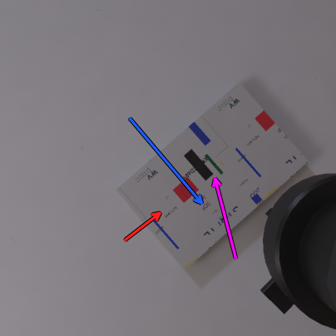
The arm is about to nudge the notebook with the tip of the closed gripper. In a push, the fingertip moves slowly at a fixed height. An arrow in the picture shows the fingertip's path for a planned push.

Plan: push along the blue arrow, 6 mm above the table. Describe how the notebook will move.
It slides, and turns counterclockwise by about 35° (seen from above).
